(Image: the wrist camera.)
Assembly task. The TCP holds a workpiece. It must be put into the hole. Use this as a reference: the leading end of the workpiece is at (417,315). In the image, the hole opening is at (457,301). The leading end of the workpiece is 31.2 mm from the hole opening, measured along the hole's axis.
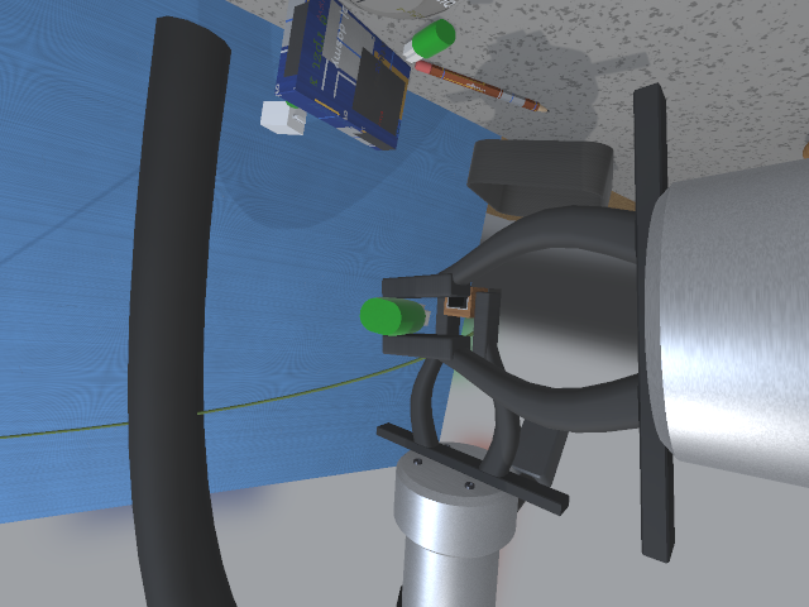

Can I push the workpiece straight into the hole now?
No. Swing the workpiece's tail end 21° further from the camera, pivoting on its tip. Twist it 8° anticlockwise, as seen from its tail end. Move the workpiece 6.9 mm toward the top of the picture and 0.9 mm nearer to the camera. Then slide it straight in.

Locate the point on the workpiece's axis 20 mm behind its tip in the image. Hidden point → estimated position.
(401,315)

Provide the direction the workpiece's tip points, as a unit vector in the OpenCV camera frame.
[0.34, 0.03, 0.94]

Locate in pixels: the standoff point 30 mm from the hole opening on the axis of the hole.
(420,300)

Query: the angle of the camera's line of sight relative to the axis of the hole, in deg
34

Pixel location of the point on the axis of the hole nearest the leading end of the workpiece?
(419,300)

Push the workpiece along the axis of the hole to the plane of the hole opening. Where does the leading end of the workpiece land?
(456,314)
